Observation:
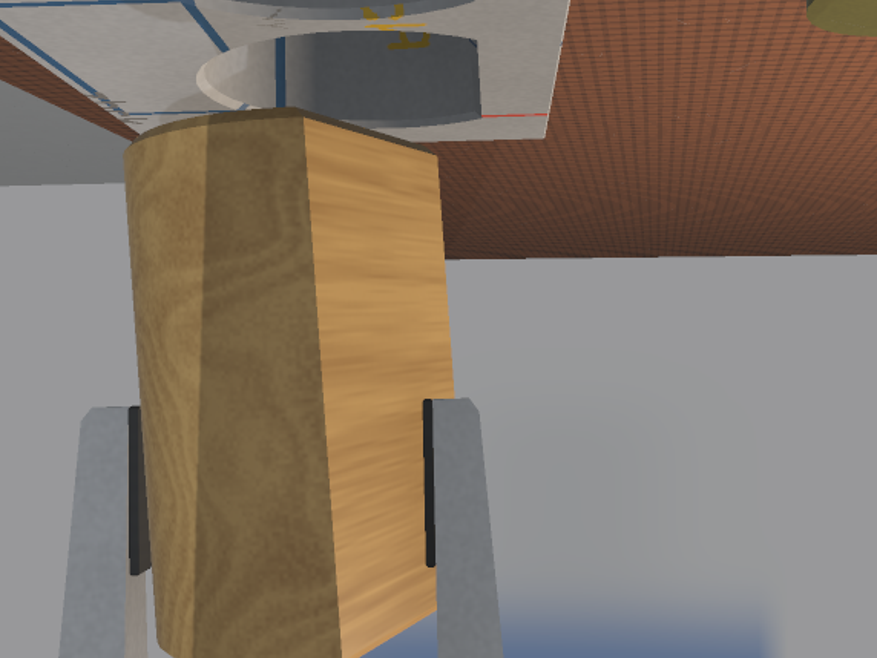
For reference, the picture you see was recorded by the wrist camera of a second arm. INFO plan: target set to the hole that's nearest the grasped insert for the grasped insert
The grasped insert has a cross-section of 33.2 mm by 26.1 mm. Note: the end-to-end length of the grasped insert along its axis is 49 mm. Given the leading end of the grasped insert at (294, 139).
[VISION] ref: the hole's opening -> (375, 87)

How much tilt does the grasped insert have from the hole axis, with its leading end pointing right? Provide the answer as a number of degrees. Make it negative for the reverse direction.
-3

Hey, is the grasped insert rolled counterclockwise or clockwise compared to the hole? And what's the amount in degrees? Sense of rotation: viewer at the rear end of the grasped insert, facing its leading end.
Counterclockwise, 22°

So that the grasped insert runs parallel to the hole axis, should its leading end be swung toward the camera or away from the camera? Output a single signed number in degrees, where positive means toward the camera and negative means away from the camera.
-2

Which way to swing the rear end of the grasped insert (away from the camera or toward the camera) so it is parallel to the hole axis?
Toward

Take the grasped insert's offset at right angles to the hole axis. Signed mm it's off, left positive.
8.2 mm

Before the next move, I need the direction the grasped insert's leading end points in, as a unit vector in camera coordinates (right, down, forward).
[-0.07, -1.00, 0.01]

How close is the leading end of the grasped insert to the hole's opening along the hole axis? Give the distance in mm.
5.2 mm

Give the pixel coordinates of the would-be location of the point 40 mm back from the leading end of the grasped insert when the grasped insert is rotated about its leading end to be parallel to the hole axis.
(300, 540)
